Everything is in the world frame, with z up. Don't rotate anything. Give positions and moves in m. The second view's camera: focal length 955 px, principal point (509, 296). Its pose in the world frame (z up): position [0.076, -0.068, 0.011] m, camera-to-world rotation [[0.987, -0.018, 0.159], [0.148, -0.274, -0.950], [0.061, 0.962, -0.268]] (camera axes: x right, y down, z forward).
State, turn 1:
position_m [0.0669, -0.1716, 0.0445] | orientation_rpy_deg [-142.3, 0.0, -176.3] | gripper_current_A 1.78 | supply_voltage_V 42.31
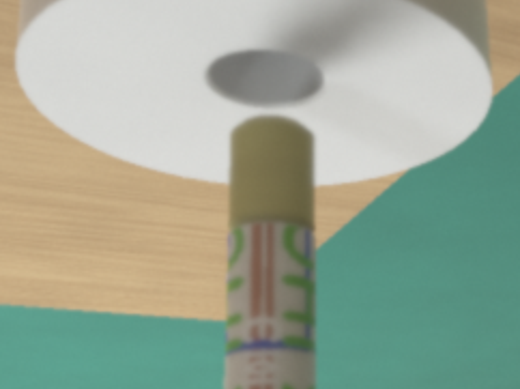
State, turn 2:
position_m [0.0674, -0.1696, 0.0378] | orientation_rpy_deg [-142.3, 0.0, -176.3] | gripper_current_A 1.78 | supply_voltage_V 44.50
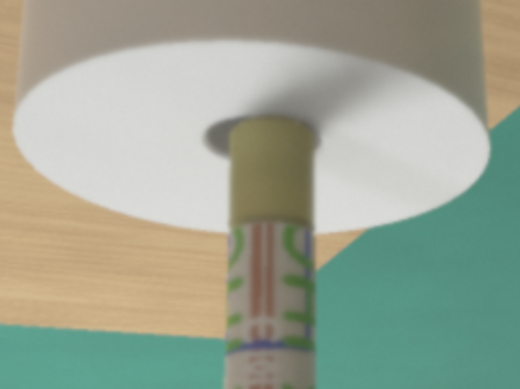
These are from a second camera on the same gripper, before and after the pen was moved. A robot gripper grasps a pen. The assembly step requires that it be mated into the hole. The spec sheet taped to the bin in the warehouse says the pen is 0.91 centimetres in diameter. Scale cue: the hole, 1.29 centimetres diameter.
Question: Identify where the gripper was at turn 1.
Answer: [0.0669, -0.1716, 0.0445]
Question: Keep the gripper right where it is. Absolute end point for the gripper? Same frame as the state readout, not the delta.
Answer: [0.0674, -0.1696, 0.0378]
